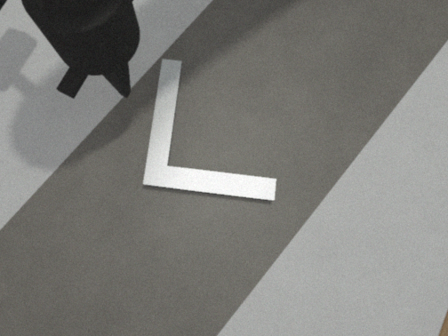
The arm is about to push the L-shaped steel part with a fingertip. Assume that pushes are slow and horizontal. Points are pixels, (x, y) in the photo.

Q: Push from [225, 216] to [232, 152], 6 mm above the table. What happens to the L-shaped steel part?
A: It slides, and turns counterclockwise by about 25° (seen from above).

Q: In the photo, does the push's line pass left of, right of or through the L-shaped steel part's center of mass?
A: Right of it

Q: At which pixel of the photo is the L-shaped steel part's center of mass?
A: [188, 149]

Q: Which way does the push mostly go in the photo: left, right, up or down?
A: up
